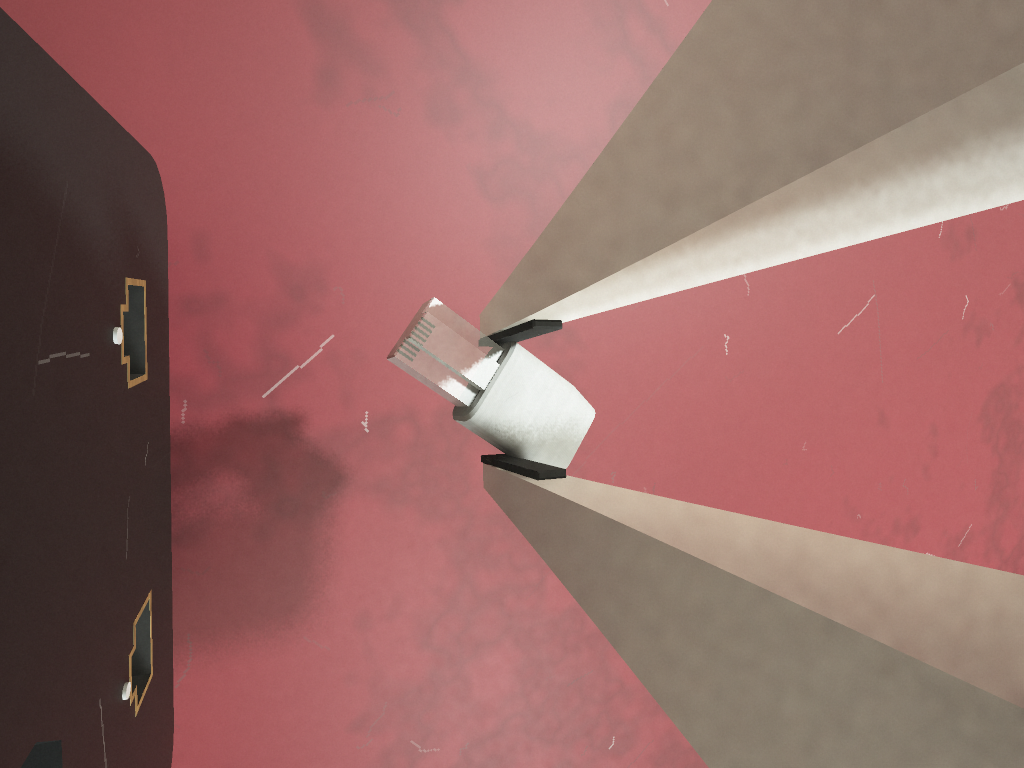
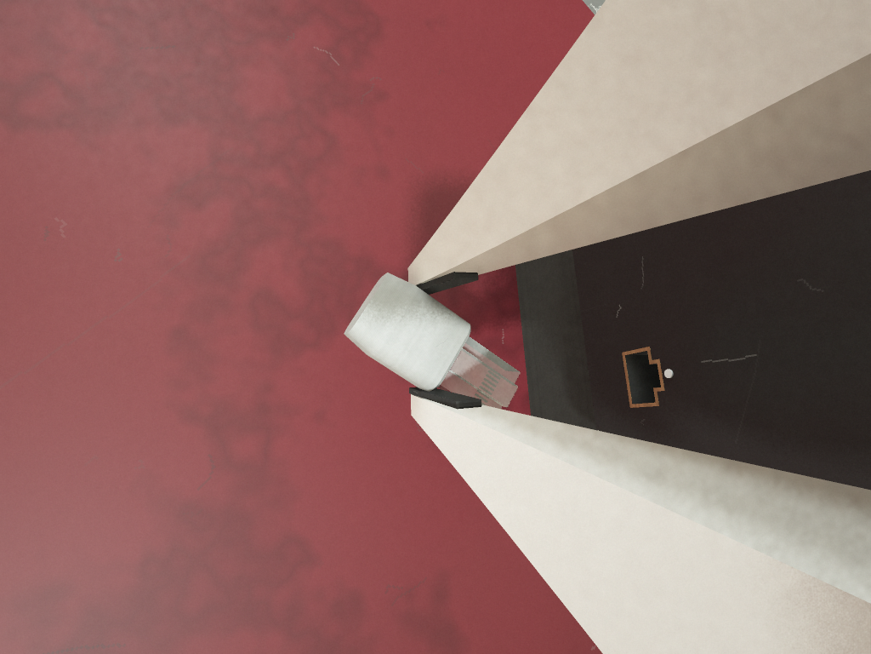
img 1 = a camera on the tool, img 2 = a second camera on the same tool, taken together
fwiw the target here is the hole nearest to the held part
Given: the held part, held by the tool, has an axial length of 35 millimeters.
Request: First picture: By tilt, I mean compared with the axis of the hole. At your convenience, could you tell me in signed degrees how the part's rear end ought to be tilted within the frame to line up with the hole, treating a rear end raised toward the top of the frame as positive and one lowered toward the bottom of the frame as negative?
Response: +33°
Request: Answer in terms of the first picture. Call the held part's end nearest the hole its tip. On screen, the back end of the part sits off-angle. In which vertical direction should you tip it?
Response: Up
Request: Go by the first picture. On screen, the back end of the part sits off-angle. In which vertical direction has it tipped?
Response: Down
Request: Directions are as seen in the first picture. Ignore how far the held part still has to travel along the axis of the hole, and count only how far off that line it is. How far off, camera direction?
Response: 3.2 mm too far from the camera.
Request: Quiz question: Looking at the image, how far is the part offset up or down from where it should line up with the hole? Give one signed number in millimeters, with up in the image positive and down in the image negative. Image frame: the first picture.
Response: +2.6 mm
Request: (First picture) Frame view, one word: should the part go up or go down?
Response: down
